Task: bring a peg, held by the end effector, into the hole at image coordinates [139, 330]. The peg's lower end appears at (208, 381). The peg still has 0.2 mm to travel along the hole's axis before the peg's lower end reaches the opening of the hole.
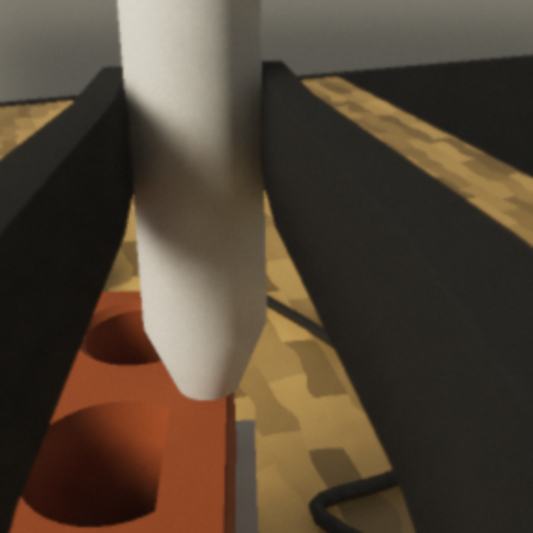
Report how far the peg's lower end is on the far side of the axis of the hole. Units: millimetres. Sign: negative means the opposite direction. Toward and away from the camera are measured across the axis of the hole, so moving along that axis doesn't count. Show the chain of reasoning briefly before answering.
Lower end at (208, 381), hole at (139, 330)
Gap along the axis ≈ 0.2 mm
Pushed straight in, it lands at (208, 381)
Its miss has a component of 57.7 px toward the camera
Scale that way ≈ 2.46 px/mm
Offset = 57.7 / 2.46 = 23.5 mm
Answer: -23.5
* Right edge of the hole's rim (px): (194, 325)
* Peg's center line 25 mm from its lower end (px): (203, 274)
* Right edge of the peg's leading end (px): (240, 377)
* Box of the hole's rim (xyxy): [84, 303, 194, 360]
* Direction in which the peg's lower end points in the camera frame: [0.02, 0.94, 0.33]
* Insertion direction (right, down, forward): [0.02, 0.94, 0.33]
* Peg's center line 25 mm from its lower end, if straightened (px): (203, 274)
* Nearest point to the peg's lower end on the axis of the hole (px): (139, 329)
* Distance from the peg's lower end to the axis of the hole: 27.6 mm
